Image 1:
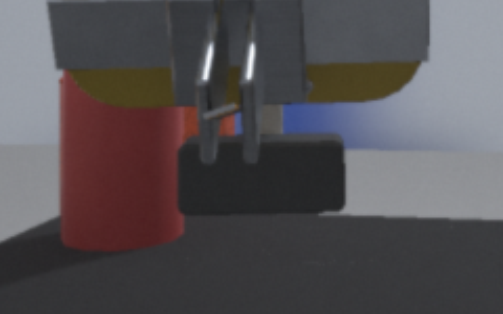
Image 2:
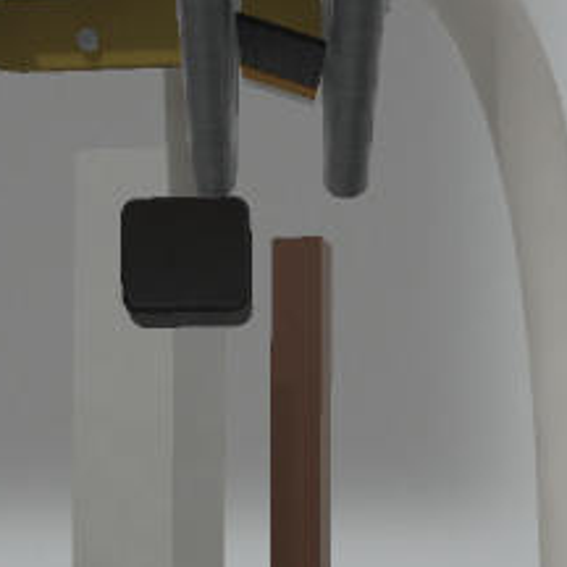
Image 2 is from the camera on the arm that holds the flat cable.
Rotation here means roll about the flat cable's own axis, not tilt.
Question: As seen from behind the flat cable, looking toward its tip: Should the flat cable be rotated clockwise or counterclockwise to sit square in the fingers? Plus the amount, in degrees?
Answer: counterclockwise, 18°
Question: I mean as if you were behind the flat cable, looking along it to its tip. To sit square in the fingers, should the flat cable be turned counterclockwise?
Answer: yes
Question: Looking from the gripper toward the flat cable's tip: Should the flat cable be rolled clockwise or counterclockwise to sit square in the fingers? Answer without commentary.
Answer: counterclockwise
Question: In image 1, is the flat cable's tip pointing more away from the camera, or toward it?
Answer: toward
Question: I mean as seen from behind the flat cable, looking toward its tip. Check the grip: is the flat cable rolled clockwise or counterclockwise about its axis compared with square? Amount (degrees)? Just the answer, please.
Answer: clockwise, 18°
